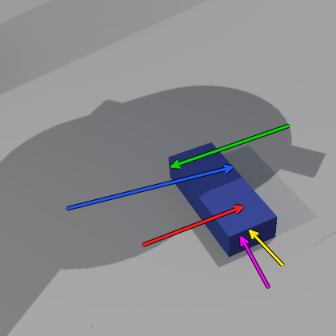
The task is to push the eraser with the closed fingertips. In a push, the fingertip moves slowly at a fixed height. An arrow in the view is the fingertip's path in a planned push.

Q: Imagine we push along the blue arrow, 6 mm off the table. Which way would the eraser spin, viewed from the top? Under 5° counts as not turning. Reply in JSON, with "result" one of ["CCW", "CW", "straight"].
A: {"result": "CW"}
